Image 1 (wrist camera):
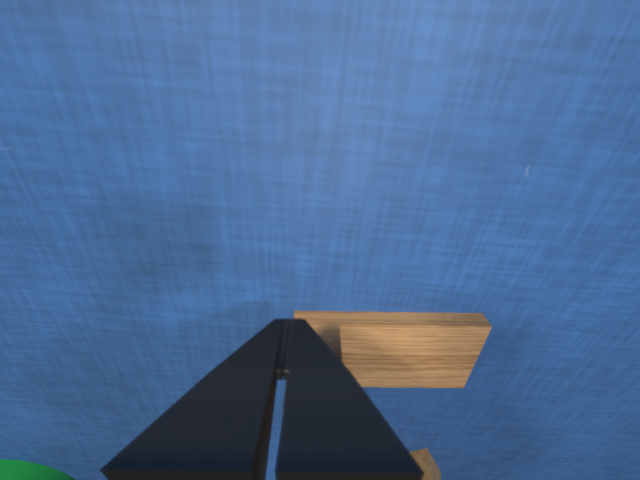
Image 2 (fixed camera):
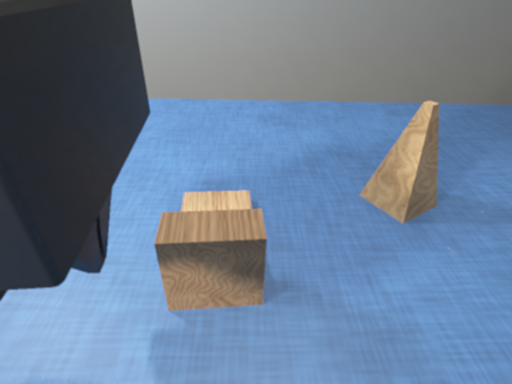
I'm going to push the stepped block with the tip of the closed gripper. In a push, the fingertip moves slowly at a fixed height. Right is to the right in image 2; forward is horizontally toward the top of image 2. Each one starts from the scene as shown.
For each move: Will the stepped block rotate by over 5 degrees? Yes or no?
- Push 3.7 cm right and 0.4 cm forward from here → Yes
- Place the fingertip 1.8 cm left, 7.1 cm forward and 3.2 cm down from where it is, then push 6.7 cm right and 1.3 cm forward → Yes
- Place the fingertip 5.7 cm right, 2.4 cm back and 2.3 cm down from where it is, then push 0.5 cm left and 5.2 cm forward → No
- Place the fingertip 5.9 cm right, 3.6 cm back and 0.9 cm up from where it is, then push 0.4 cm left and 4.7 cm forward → No
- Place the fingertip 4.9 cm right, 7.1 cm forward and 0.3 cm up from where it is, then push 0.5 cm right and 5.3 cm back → No
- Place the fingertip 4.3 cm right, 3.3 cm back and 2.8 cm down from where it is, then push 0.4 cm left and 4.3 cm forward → Yes
